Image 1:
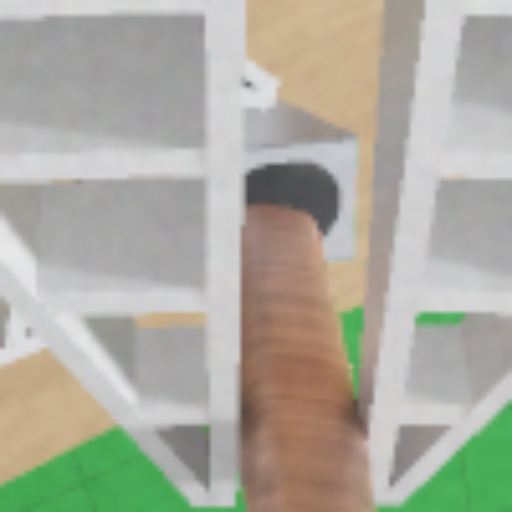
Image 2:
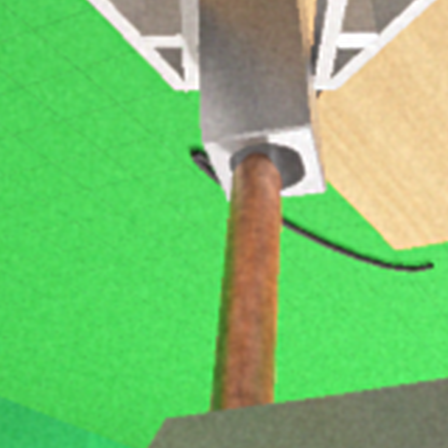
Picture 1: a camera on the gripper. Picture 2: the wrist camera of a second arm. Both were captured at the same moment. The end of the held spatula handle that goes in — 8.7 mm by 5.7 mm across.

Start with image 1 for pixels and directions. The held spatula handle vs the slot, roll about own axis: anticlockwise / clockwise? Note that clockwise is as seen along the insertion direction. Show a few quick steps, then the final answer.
Across its leading end, its midline runs from x=241, y=217 to x=297, y=226
Matched to the slot, that would run from x=241, y=221 to x=298, y=222
So it's rolled about 9° clockwise
=> Clockwise
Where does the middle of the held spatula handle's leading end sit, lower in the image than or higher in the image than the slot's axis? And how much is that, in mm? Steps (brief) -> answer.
Leading end at x=269, y=221, slot at x=283, y=207
Gap along the axis ≈ 1.1 mm
Pushed straight in, it lands at x=264, y=218
Its miss has a component of 9.7 px toward the bottom of the picture
Scale that way ≈ 10.11 px/mm
Offset = 9.7 / 10.11 = 1.0 mm
=> Lower, 1.0 mm
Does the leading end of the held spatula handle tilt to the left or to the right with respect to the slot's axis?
Right
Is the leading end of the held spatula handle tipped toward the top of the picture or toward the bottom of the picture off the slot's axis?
Up
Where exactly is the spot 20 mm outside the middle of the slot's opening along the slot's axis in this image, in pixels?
x=385, y=269
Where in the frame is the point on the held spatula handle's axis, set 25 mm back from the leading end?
x=284, y=319
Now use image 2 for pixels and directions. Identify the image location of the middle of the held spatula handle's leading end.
x=257, y=170
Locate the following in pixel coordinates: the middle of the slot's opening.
x=267, y=168
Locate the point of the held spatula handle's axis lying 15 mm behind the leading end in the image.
x=252, y=260
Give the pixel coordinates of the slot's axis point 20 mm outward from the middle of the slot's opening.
x=278, y=327
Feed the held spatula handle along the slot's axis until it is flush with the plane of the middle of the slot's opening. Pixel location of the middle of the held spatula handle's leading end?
x=257, y=161
